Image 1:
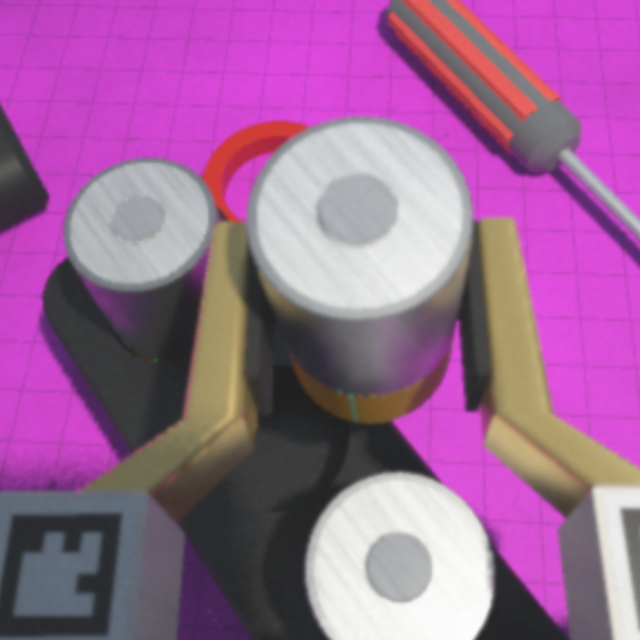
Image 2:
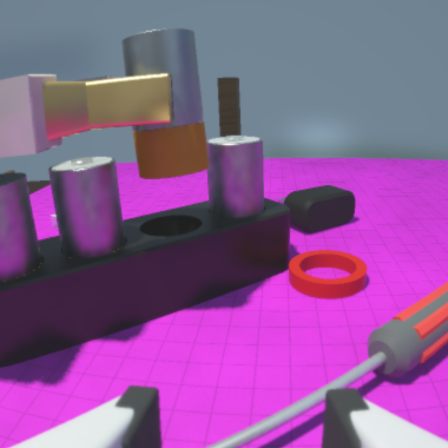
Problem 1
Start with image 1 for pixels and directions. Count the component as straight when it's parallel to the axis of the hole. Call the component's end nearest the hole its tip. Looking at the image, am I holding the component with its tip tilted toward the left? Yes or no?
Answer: No
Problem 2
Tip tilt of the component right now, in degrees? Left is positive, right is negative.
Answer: -2°
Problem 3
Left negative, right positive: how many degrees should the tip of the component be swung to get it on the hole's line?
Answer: -2°
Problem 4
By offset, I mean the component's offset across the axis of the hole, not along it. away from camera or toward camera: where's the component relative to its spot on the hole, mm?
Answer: away from camera, 4.4 mm
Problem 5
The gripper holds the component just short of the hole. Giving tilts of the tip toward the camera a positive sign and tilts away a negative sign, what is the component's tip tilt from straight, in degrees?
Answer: -4°
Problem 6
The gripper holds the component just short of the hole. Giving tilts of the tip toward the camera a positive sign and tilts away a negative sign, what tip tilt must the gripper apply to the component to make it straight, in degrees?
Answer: +4°
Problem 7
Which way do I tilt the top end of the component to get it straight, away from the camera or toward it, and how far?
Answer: Away from the camera, 4 degrees
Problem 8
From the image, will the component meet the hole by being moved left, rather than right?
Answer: Yes
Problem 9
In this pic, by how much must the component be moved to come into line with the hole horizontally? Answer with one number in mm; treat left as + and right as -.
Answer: +18.7 mm
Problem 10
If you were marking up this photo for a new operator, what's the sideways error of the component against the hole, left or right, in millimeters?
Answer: Right, 18.7 mm
